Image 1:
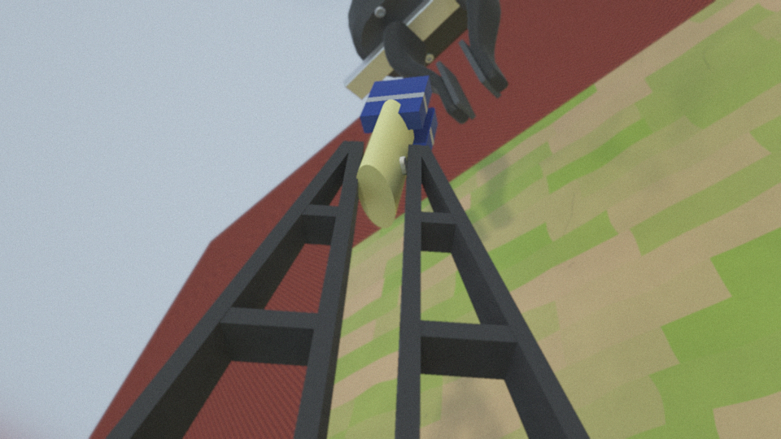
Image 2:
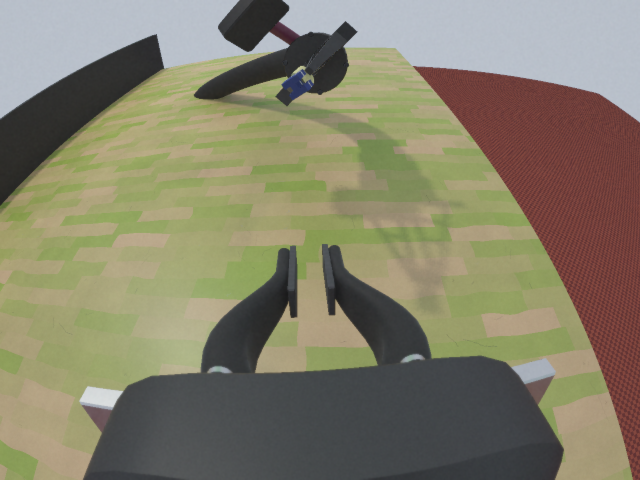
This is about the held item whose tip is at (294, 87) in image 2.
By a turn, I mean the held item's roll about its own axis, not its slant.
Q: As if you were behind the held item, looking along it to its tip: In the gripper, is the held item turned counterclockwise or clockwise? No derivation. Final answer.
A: Counterclockwise
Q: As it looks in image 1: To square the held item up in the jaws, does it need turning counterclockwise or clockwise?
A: Clockwise
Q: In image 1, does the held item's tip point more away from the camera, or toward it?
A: Away
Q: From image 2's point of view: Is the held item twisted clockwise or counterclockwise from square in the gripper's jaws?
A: Clockwise
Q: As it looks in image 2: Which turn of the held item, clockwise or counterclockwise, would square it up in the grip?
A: Counterclockwise
